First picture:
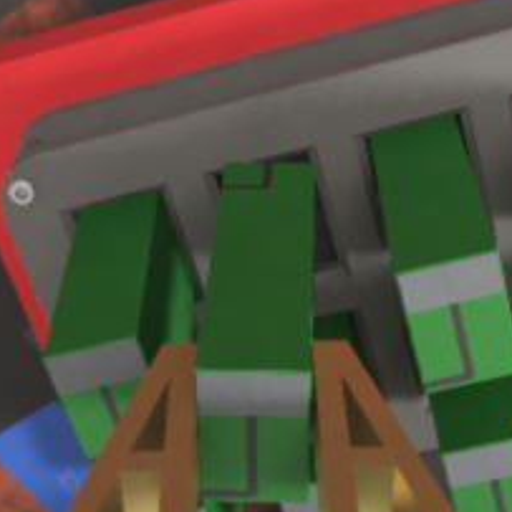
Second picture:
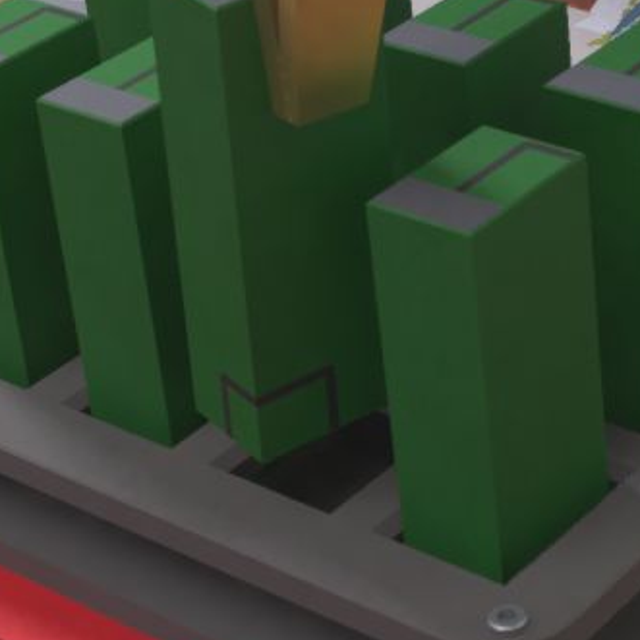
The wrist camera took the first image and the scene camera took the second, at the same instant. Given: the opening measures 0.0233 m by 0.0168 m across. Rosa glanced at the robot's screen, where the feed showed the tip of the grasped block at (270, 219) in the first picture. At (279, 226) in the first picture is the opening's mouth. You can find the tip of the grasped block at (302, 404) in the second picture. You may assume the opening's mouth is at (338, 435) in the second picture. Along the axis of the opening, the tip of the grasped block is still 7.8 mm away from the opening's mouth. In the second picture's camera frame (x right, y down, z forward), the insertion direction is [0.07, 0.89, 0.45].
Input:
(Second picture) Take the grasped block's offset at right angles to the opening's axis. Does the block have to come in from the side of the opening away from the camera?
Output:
No

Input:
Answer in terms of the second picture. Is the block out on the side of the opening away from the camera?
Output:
No

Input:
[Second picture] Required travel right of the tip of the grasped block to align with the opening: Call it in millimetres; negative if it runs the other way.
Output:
+3.9

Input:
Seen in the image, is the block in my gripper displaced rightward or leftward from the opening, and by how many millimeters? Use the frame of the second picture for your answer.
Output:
Leftward, 3.9 mm

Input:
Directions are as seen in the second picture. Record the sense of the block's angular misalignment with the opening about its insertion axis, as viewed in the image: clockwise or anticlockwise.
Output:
clockwise

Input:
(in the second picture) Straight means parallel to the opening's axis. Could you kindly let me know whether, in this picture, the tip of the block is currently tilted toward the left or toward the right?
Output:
The tip is tilted toward the left.

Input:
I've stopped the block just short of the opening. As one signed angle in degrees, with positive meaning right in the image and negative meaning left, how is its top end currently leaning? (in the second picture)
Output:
2°
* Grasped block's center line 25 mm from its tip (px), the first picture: (264, 297)
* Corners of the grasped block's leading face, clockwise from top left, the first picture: (225, 161), (315, 162), (313, 275), (228, 274)
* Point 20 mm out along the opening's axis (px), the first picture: (280, 284)
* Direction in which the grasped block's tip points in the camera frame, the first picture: [0.05, -0.54, 0.84]
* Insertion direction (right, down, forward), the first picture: [0.00, -0.53, 0.85]
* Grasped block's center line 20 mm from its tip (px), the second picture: (289, 265)
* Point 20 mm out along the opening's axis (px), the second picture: (321, 297)
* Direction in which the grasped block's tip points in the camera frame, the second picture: [0.04, 0.88, 0.47]
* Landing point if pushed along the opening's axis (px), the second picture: (309, 457)
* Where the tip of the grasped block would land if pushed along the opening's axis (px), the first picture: (270, 199)
